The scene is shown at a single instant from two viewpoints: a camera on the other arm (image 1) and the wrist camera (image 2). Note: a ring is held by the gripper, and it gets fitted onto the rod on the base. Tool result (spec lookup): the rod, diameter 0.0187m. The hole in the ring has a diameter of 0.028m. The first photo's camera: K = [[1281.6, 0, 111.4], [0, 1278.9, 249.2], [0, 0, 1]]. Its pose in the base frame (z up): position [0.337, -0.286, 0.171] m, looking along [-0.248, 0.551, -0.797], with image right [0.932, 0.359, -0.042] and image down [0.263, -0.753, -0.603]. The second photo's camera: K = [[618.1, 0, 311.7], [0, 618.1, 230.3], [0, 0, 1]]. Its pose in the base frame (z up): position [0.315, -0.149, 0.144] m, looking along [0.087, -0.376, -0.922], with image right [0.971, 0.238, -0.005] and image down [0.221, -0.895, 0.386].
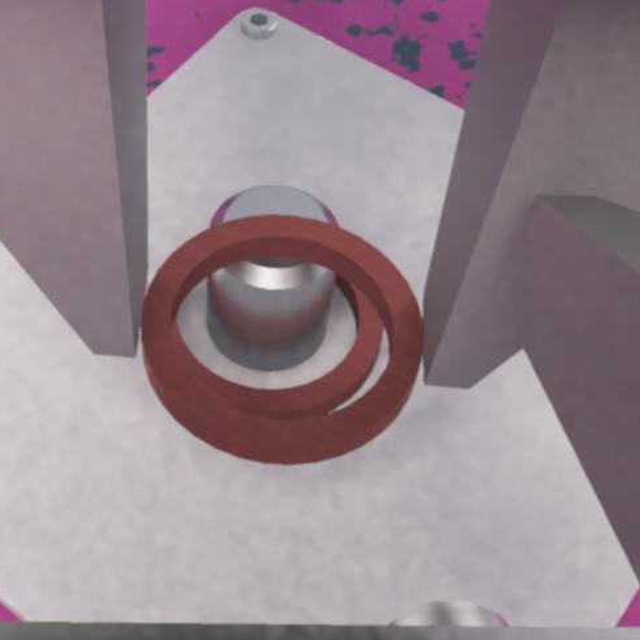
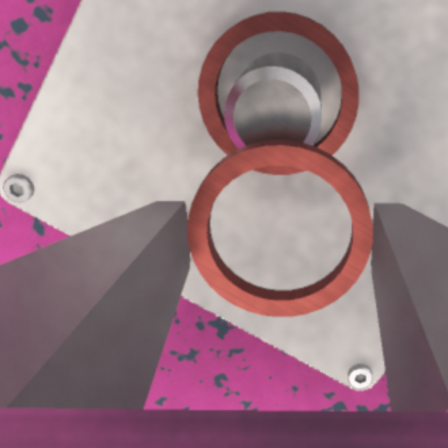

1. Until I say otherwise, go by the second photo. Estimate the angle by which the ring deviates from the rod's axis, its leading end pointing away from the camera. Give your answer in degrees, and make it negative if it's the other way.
+1
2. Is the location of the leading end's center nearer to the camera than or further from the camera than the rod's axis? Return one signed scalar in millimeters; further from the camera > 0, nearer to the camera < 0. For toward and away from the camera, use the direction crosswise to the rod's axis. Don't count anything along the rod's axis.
+20
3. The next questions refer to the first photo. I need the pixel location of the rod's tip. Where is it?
[275, 226]
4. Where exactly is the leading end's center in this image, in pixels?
[278, 343]
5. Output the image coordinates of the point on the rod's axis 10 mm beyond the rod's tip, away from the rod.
[279, 180]
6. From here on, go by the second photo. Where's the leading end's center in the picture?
[281, 227]
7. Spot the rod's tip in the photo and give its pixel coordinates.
[272, 118]
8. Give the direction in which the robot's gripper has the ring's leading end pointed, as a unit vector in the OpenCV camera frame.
[0.00, -0.38, 0.93]
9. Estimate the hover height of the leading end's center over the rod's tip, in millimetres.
2
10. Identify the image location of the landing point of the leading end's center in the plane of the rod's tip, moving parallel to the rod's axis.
[281, 222]
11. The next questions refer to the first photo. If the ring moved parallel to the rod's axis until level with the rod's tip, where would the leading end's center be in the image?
[277, 353]
